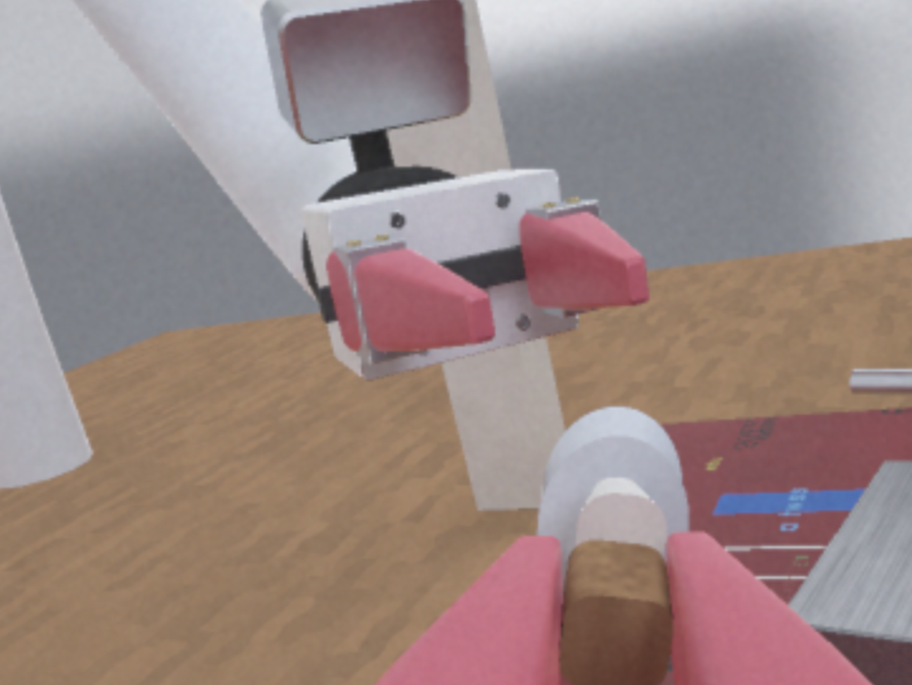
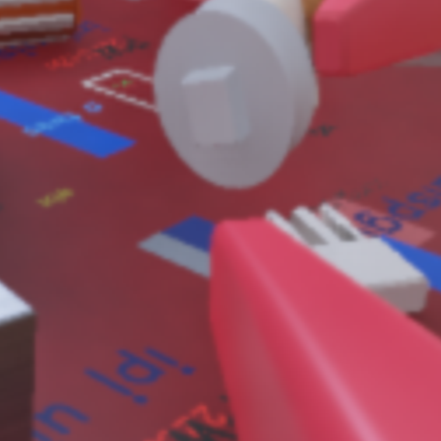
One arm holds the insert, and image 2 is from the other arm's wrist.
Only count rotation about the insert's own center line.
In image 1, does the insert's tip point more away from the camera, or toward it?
away
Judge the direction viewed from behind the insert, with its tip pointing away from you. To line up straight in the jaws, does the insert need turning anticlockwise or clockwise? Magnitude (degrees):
anticlockwise, 8°
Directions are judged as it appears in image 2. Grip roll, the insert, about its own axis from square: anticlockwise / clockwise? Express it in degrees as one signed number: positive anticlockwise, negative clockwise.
8
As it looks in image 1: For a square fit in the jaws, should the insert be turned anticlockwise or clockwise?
anticlockwise
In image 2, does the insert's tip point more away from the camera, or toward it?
toward
